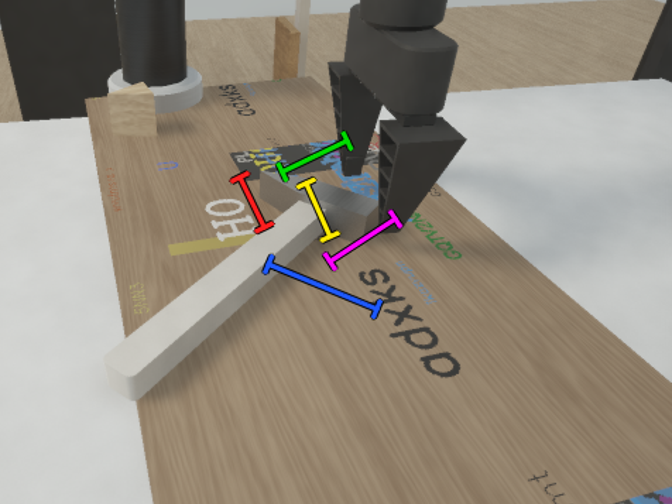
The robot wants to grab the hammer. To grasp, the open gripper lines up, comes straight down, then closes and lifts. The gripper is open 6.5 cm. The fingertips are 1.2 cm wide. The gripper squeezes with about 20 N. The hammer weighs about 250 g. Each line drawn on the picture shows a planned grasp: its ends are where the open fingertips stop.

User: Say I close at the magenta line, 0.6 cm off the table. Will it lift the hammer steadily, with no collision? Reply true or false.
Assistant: true
